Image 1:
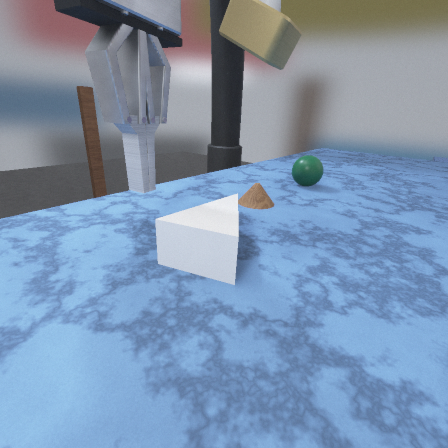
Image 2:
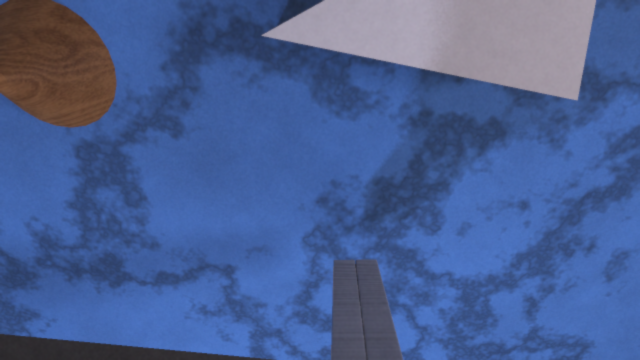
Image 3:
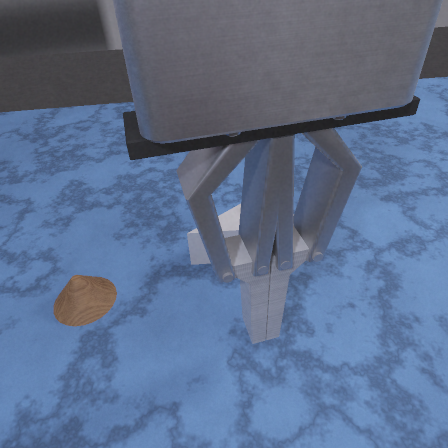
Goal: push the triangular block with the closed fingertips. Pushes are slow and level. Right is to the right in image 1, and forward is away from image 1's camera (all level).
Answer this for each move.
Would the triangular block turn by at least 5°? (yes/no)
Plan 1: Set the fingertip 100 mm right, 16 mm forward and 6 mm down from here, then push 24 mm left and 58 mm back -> no
